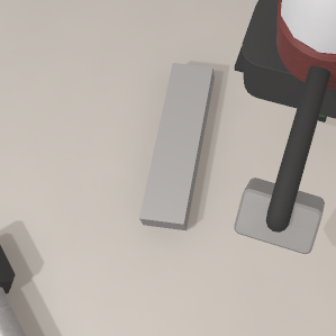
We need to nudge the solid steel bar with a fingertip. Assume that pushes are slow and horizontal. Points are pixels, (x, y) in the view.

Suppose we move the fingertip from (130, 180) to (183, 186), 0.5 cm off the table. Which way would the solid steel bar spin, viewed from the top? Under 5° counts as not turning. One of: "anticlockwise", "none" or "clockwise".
anticlockwise
